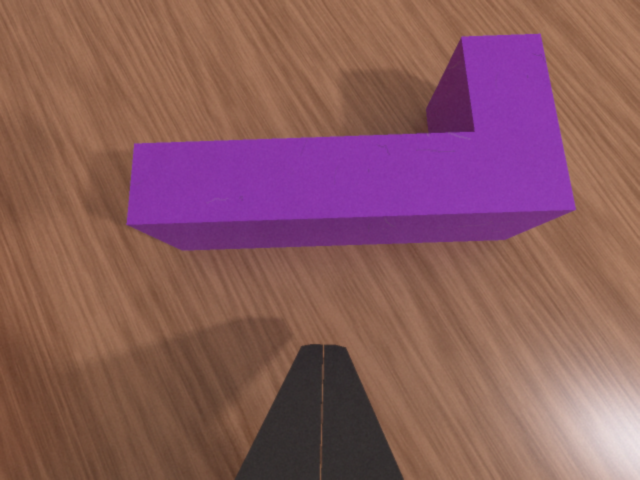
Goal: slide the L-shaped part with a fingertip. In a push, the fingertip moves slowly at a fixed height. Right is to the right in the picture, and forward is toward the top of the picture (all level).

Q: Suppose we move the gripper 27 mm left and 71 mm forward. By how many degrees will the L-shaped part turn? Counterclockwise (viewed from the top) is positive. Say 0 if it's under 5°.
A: -39

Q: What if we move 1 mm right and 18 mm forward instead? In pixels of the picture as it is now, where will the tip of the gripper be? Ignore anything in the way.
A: [326, 275]

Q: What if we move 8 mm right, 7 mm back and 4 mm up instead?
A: [361, 384]
